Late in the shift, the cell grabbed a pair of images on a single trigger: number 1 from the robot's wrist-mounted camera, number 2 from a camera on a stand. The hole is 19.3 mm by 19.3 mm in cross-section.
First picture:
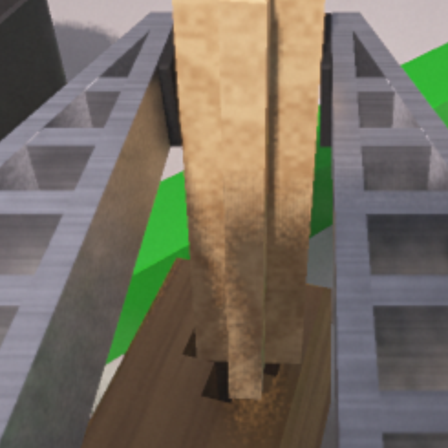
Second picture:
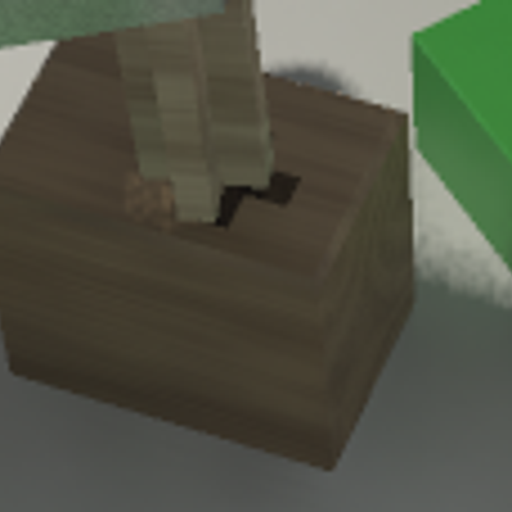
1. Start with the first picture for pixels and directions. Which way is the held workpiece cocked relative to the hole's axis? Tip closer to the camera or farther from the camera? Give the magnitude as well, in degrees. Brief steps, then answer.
If it were straight, the held workpiece would be seen about 34° from end-on
It's seen about 33° from end-on
Its rear end leans 34 - 33 = 1° closer to the camera, so its tip points farther from the camera
So: 1° farther
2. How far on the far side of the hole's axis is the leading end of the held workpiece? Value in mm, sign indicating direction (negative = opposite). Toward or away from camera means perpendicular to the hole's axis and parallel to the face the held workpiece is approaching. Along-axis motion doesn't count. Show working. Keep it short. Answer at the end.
The first picture: tip at (250, 351), hole at (233, 351)
The second picture: tip at (208, 172), hole at (234, 175)
Let g be the gap along the axis, d the offset away from the first picture's camera, and s the offset to the right in the first picture
s ≈ 3.1 mm
In the first picture it looks -0.5 mm out along the axis: 0.56 g + 0.83 d - 0.02 s = -0.5
In the second picture it looks 0.9 mm out along the axis: 0.66 g - 0.04 d - 0.75 s = 0.9
Solving: g = 4.7 mm, d = -3.7 mm
So: -3.7
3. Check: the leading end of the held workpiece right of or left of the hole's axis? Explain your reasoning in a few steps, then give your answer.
Tip at (250, 351), hole at (233, 351)
Gap along the axis ≈ 4.6 mm
Pushed straight in, it lands at (251, 366)
Its miss has a component of 16.4 px right
Scale that way ≈ 5.26 px/mm
Offset = 16.4 / 5.26 = 3.1 mm
So: right
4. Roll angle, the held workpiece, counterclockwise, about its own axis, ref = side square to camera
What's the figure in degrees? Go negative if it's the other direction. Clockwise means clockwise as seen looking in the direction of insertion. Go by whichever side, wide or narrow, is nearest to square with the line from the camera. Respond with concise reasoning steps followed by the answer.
Across its tip, its midline runs from (206, 349) to (295, 353)
Square to the camera, that would run from (205, 354) to (294, 348)
So it's rolled about 6° clockwise
So: -6
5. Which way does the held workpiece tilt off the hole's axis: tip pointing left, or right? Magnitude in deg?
3° left
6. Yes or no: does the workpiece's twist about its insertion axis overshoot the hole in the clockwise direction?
No
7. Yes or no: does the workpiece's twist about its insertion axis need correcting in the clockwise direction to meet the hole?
Yes
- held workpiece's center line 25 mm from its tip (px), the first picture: (250, 262)
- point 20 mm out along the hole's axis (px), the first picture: (226, 283)
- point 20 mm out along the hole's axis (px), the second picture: (224, 80)
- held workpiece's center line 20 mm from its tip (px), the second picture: (193, 82)
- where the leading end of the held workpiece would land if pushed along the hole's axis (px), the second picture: (210, 193)
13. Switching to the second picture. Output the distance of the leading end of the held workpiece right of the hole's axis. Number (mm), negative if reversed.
-3.9
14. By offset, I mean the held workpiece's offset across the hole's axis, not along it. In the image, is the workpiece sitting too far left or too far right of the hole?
Left
